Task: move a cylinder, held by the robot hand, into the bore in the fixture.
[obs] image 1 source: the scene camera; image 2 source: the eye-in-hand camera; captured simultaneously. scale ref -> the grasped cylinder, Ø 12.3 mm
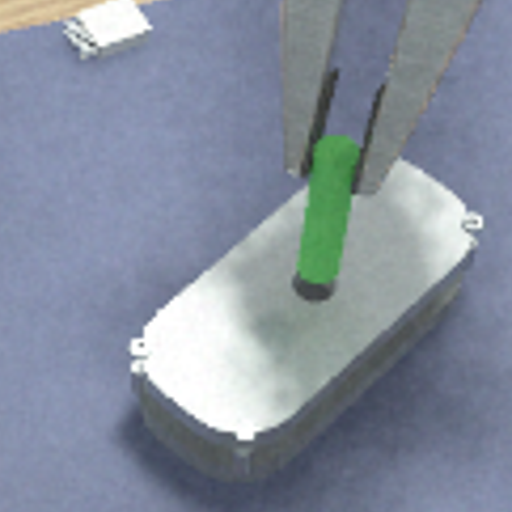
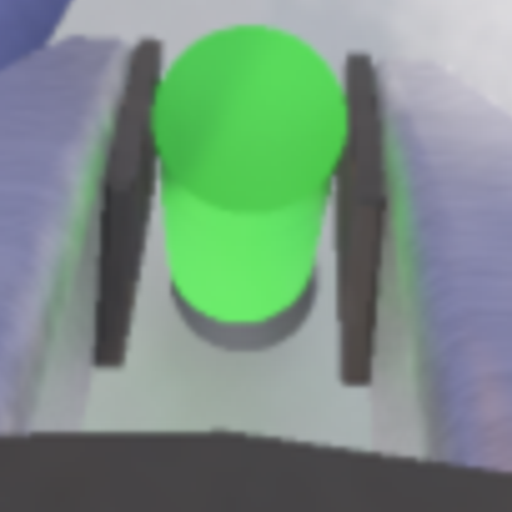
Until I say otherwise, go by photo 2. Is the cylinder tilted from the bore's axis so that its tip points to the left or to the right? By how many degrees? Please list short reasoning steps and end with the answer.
Tip at (240, 248)
30 mm back along its center line: (245, 178)
If it were straight, that would be at (249, 158)
The difference has a component of 3.6 px to the left
At about 13.98 px/mm, that's 3.6 / 13.98 = 0.3 mm
Its top leans asin(0.3 / 30) = 1° that way, so its tip points to the right
Answer: 1 degree right

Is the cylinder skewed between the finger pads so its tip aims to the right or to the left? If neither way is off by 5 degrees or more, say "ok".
ok

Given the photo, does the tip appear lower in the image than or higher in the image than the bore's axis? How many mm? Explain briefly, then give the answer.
Tip at (240, 248), bore at (244, 278)
Gap along the axis ≈ 9.2 mm
Pushed straight in, it lands at (238, 270)
Its miss has a component of 7.3 px toward the top of the picture
Scale that way ≈ 11.36 px/mm
Offset = 7.3 / 11.36 = 0.6 mm
Answer: 0.6 mm higher
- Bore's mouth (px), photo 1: (314, 283)
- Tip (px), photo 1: (318, 267)
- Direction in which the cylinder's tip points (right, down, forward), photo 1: [-0.02, 0.60, 0.80]
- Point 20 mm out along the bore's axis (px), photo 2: (250, 226)
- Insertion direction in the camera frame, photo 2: [-0.04, 0.34, 0.94]
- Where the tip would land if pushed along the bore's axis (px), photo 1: (315, 286)
